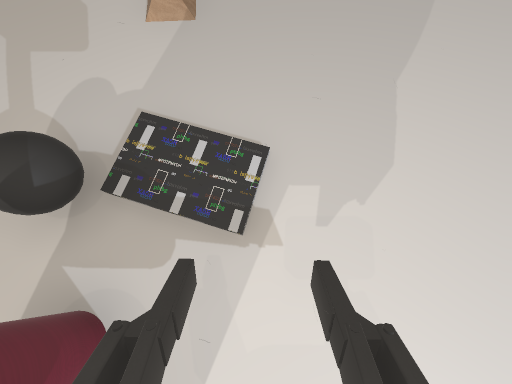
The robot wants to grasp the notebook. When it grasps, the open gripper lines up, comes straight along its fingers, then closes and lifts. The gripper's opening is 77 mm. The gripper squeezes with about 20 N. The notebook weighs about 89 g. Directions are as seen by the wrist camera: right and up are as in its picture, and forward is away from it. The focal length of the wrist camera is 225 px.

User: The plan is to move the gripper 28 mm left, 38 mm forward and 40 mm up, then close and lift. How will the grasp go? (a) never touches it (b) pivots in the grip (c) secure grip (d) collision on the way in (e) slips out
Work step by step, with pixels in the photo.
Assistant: Open fingertips: (173, 206) and (266, 208)
Their height above the table: 11 mm
Way in: a finger hits the notebook at (172, 212).
Answer: d
